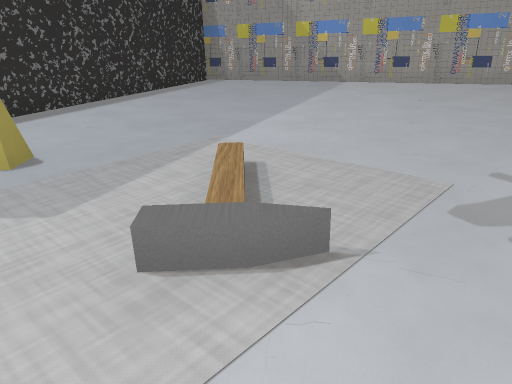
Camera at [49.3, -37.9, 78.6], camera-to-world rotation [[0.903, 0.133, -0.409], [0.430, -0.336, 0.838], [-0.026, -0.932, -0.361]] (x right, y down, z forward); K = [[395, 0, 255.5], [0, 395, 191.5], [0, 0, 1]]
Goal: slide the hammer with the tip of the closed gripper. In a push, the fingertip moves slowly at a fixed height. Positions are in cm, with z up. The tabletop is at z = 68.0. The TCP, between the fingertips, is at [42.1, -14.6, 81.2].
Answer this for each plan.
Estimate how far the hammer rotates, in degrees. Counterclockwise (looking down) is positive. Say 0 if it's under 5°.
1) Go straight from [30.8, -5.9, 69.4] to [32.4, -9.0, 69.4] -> 0
